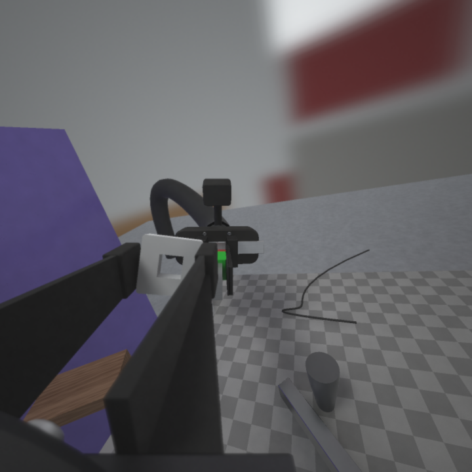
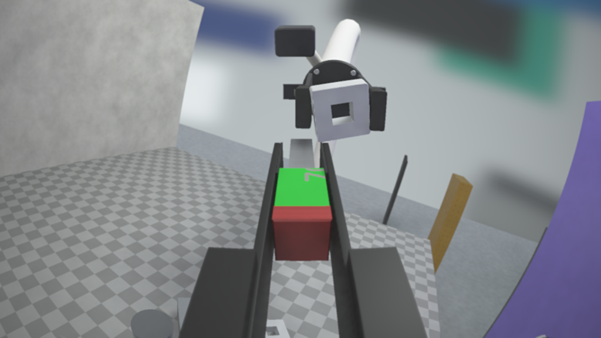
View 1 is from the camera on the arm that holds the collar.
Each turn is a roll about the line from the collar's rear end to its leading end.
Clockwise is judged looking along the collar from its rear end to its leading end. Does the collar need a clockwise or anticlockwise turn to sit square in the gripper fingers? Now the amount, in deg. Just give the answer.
8 deg anticlockwise
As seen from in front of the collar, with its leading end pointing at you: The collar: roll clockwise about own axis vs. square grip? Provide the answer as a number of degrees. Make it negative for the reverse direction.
-8
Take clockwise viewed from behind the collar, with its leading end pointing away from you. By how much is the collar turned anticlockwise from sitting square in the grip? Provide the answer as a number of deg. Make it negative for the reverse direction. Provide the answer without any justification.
-8
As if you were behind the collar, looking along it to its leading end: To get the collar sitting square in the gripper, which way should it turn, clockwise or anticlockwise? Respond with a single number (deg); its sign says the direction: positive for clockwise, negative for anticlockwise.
-8
